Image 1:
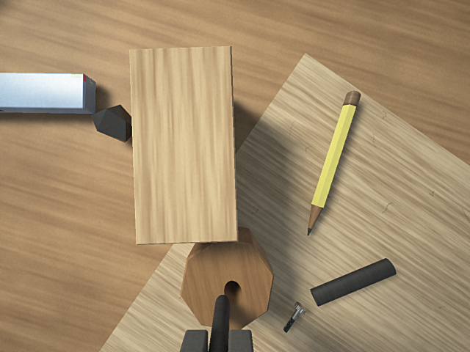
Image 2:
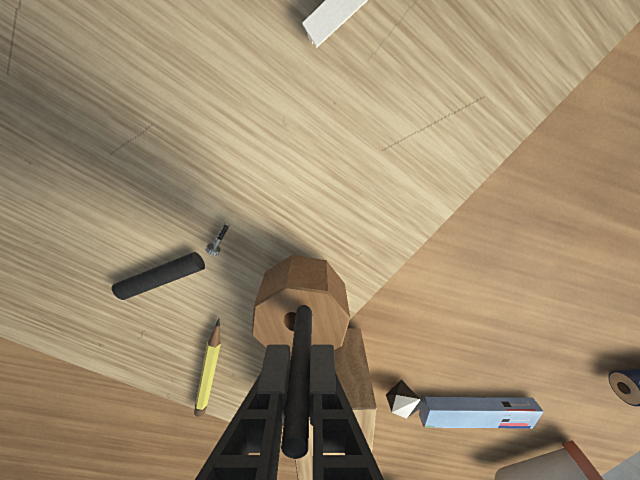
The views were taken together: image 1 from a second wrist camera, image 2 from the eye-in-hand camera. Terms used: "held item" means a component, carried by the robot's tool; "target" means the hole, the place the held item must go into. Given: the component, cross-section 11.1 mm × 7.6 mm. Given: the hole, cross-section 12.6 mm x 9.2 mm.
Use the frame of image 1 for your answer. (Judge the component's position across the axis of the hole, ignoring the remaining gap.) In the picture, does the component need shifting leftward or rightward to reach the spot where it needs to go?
It needs shifting rightward.
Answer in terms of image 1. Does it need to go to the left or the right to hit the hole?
right
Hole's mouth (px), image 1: (233, 292)
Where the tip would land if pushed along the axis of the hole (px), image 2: (304, 312)
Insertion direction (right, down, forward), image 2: [0.00, -0.43, 0.90]
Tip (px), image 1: (222, 305)
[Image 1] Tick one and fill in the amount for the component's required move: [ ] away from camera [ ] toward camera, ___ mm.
Toward camera, 6.1 mm
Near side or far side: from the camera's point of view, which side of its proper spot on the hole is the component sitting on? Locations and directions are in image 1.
Far side
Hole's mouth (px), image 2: (293, 322)
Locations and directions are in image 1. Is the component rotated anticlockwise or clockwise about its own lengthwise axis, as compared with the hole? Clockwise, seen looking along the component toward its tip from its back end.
Clockwise
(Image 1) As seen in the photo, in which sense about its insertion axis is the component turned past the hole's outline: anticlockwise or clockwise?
clockwise
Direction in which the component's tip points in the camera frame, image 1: [0.00, 0.00, 1.00]
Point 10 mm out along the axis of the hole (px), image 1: (233, 306)
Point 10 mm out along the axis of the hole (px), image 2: (291, 338)
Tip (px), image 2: (304, 314)
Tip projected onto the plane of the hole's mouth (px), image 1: (222, 304)
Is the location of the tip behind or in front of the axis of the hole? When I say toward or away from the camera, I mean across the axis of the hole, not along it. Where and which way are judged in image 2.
In front
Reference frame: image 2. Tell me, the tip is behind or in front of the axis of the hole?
In front
